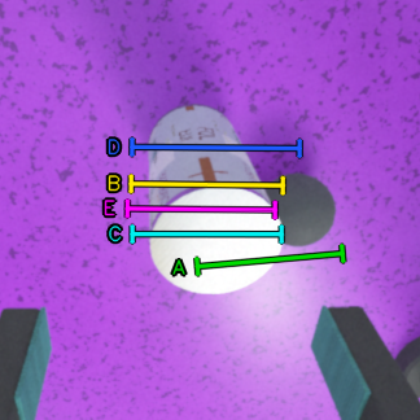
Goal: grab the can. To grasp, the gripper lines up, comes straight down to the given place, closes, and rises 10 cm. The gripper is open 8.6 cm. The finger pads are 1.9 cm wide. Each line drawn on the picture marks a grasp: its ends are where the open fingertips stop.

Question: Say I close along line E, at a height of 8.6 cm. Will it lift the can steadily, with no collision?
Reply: Yes
